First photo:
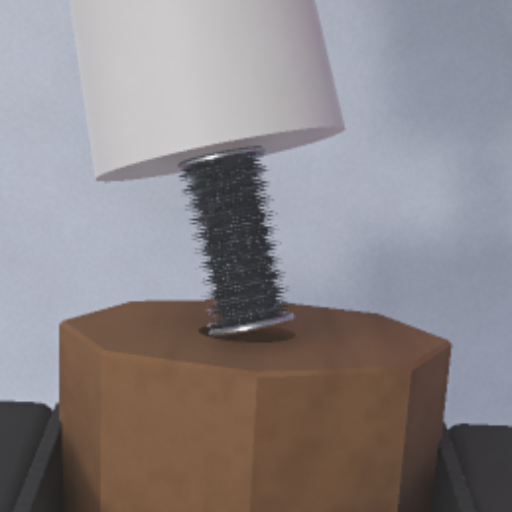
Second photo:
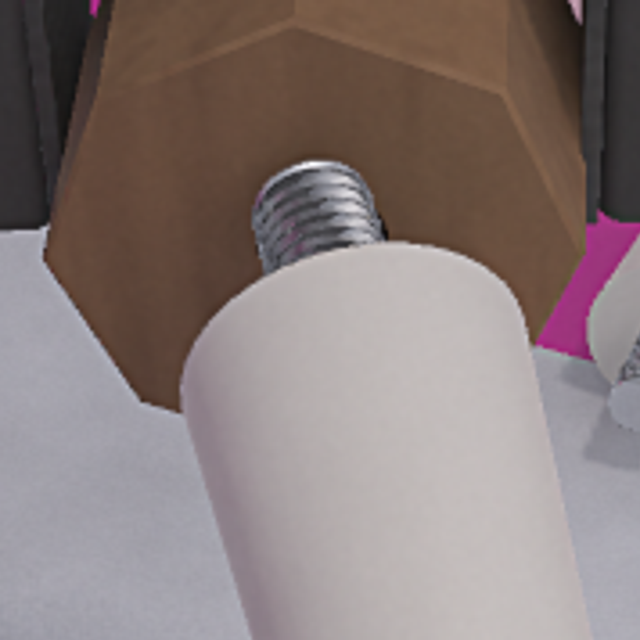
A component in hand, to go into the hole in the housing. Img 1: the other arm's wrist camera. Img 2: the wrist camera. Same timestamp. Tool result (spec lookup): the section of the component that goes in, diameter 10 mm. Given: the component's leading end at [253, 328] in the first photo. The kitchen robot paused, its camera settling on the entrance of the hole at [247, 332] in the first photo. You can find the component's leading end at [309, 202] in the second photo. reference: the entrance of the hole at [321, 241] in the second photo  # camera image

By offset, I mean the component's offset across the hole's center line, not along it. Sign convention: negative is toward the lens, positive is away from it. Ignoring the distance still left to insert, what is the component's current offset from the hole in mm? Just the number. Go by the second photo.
-5.0
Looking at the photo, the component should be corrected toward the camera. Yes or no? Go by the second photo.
No
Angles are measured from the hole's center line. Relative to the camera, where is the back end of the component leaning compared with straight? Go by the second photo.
Away from the camera
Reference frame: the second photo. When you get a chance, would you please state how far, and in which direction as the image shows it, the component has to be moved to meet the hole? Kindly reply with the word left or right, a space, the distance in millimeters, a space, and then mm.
right 1.3 mm
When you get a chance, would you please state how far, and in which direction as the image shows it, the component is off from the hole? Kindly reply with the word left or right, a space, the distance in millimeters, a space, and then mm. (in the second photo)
left 1.3 mm
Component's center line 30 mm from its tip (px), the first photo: [199, 44]
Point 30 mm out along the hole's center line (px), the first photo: [261, 52]
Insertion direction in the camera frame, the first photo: [-0.05, 0.93, 0.36]
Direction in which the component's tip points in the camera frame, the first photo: [0.19, 0.95, 0.23]
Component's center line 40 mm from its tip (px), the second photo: [409, 588]
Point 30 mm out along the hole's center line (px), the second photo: [296, 493]
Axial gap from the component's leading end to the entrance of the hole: 1.5 mm
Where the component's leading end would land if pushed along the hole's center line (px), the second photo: [310, 190]
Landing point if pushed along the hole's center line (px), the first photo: [252, 341]
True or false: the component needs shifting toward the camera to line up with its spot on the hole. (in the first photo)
False
